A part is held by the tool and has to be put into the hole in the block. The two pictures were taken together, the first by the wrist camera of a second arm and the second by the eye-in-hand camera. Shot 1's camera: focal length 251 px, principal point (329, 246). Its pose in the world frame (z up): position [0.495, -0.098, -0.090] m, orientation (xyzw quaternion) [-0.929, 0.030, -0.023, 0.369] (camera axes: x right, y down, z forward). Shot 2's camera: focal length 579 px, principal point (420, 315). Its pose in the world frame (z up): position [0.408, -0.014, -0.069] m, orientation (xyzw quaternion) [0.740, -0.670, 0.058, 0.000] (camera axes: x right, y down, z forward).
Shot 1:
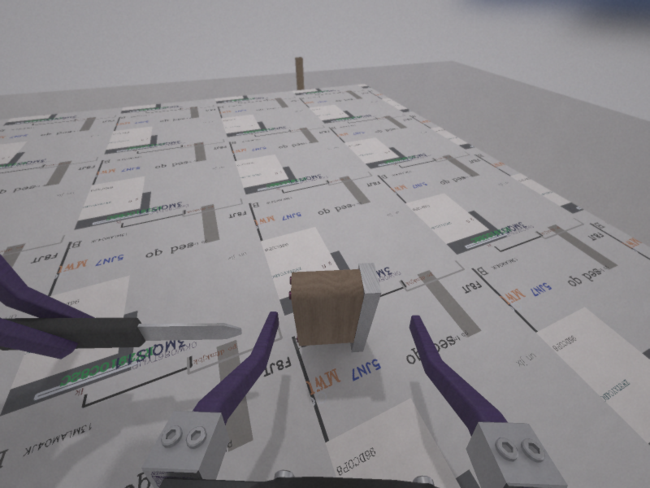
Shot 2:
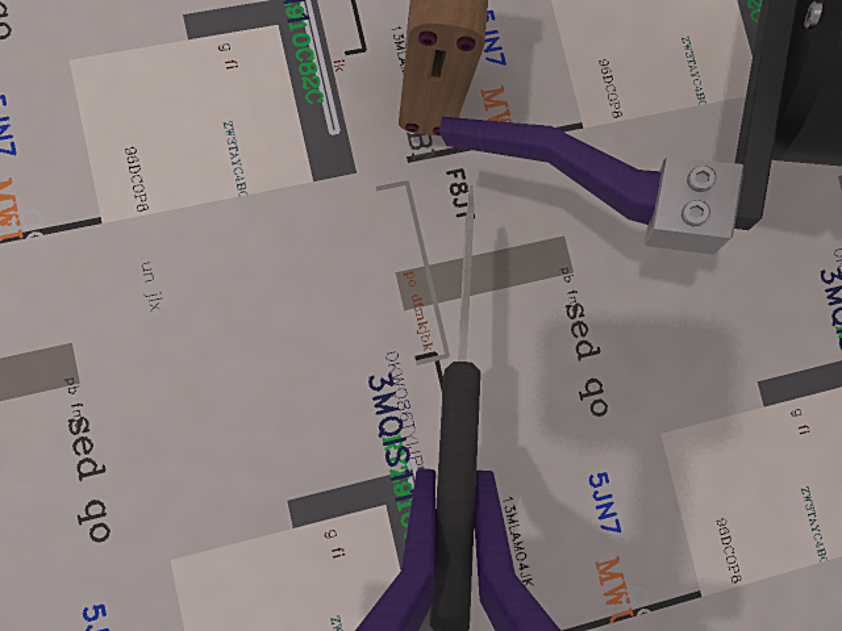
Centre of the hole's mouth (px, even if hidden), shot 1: (294, 300)
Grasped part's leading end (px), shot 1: (241, 331)
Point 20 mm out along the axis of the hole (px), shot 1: (257, 302)
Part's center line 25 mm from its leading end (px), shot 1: (190, 331)
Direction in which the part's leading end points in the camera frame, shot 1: [0.98, 0.04, 0.17]
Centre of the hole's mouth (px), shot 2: (437, 66)
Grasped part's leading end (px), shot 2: (470, 189)
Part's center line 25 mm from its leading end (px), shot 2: (466, 279)
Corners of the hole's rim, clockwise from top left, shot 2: (435, 51), (446, 53), (439, 80), (430, 79)
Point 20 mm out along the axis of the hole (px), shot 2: (430, 142)
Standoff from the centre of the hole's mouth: 28 mm
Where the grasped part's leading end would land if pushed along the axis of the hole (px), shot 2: (480, 87)
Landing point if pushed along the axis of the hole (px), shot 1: (294, 328)

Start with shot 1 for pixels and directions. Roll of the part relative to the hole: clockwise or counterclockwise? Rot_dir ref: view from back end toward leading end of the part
Counterclockwise

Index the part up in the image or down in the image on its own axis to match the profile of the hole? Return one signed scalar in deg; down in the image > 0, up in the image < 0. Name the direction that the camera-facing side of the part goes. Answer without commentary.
7

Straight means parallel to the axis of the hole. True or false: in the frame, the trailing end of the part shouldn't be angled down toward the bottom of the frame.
False

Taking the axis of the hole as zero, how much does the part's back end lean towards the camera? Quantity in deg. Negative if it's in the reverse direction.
7

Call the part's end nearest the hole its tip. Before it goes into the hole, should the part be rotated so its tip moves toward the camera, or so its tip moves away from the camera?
It should be rotated so its tip moves toward the camera.

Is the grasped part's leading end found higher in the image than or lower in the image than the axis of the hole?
Lower

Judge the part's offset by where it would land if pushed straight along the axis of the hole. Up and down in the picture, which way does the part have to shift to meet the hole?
Up

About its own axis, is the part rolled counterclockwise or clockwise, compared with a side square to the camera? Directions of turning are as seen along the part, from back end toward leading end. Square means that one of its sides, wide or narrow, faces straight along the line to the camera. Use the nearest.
Counterclockwise

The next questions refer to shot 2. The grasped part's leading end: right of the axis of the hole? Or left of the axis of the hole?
Right
